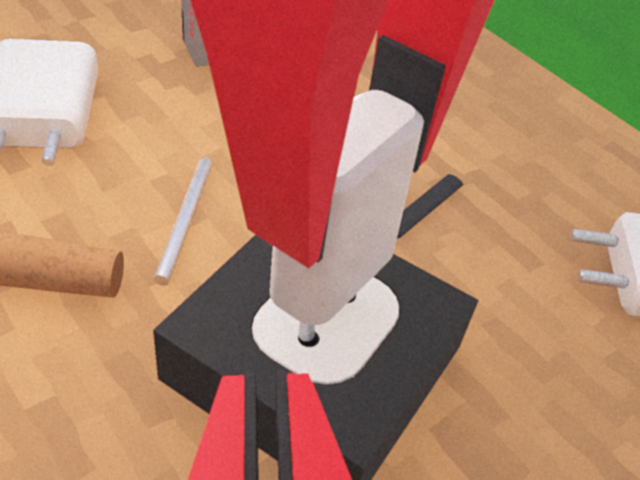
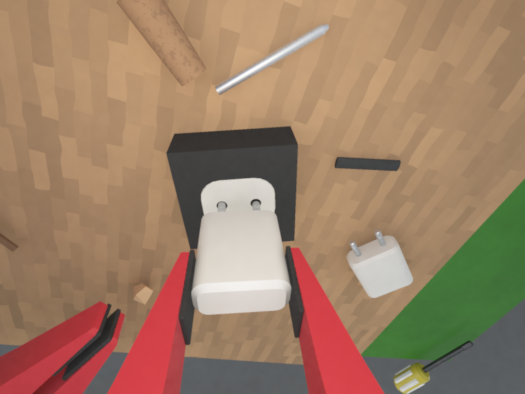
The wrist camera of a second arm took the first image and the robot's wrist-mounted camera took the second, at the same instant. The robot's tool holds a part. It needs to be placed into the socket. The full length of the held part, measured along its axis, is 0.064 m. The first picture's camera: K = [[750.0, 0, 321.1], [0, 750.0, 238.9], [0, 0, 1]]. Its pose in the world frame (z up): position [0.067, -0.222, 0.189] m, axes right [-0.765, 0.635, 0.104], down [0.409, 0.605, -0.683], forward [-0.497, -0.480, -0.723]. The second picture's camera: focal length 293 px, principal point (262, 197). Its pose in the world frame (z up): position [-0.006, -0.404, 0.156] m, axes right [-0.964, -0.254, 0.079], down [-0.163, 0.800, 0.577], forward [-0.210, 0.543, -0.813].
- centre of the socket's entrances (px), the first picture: (327, 316)
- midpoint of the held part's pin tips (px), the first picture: (326, 314)
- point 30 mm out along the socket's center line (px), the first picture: (341, 242)
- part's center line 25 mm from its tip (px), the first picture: (336, 253)
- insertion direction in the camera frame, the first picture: [-0.10, 0.68, 0.72]
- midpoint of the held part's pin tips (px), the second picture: (239, 204)
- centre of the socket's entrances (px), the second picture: (238, 204)
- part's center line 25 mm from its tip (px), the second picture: (240, 233)
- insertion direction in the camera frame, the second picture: [-0.08, -0.58, 0.81]
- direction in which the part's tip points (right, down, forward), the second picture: [-0.09, -0.56, 0.82]
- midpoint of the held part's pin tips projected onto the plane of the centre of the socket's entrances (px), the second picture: (239, 203)
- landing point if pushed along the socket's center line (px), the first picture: (326, 315)
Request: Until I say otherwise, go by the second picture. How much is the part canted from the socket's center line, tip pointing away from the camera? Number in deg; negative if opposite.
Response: +1
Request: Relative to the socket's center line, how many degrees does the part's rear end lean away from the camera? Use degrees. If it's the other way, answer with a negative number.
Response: -1
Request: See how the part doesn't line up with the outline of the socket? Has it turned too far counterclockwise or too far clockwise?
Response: clockwise
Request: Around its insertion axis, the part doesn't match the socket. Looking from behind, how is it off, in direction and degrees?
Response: Clockwise by 3°
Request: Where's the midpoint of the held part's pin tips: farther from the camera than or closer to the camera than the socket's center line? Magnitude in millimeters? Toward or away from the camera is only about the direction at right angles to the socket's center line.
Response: 0.4 mm closer
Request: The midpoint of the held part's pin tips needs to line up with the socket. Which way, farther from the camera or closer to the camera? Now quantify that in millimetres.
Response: 0.4 mm farther
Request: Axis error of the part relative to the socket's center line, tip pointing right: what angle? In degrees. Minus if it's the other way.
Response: 0
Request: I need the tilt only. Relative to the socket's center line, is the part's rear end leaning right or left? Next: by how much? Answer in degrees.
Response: 0°
